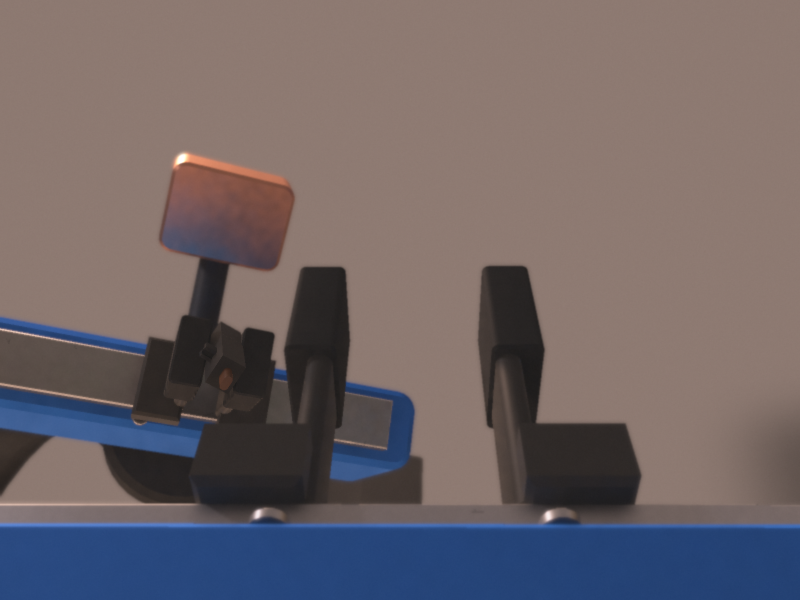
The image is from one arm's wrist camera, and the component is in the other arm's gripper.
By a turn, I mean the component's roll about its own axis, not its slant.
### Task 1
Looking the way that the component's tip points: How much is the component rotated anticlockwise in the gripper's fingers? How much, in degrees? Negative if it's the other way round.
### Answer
+19.2
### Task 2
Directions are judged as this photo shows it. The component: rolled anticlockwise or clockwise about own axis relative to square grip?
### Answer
Clockwise
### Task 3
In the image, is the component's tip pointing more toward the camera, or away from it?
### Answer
Toward
